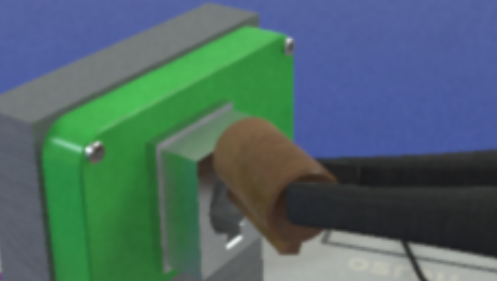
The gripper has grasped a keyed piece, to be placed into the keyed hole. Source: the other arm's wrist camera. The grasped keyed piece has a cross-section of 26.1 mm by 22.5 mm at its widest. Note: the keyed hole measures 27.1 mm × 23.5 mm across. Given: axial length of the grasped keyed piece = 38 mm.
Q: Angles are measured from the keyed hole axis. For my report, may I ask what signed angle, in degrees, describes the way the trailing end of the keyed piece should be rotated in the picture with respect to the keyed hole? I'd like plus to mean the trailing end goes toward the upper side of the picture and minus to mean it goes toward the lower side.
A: +16°
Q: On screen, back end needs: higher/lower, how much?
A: Higher, 16°
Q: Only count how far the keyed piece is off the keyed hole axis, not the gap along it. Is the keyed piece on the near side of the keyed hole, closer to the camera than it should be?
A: Yes
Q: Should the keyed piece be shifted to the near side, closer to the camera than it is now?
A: No
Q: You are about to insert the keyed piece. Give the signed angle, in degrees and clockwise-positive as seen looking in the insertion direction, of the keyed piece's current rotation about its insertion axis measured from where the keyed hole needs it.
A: +17°
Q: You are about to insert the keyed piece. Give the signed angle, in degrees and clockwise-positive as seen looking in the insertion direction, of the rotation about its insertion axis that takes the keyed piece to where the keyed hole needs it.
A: -17°
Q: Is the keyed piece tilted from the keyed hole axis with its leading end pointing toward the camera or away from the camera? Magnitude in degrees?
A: Away, 24 degrees
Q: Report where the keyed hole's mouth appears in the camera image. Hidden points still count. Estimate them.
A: x=233, y=199
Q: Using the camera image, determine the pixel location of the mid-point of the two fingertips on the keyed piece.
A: x=292, y=188
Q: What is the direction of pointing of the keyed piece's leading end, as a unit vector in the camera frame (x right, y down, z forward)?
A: [-0.38, -0.35, 0.86]
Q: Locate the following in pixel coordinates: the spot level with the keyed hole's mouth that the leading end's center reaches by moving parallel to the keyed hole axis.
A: x=231, y=146
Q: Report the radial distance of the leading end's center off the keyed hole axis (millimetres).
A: 18.4 mm
